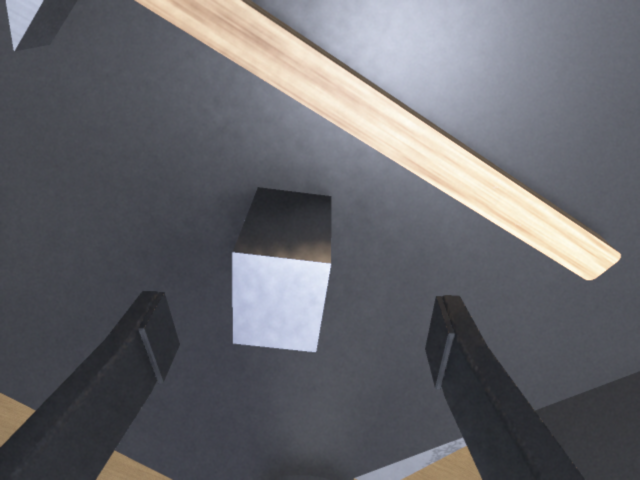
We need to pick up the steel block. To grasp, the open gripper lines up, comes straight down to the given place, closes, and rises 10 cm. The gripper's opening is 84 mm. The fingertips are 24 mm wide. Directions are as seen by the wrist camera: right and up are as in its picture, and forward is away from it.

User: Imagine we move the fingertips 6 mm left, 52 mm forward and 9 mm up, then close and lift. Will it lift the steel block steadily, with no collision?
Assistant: Yes.

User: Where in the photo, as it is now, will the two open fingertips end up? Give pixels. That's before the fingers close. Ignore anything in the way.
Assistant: (202, 275) and (384, 278)
